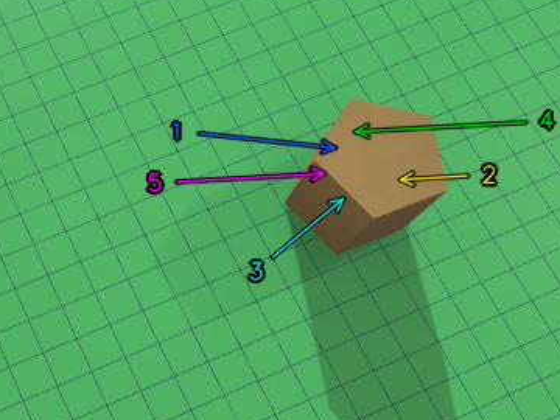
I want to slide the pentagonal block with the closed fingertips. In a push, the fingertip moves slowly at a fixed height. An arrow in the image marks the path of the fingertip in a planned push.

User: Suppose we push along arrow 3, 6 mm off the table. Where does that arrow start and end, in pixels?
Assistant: From (272, 257) to (342, 199)

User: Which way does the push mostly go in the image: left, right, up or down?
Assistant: right

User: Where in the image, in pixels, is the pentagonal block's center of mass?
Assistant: (363, 178)

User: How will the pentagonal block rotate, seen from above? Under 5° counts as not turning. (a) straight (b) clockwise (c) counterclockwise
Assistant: a
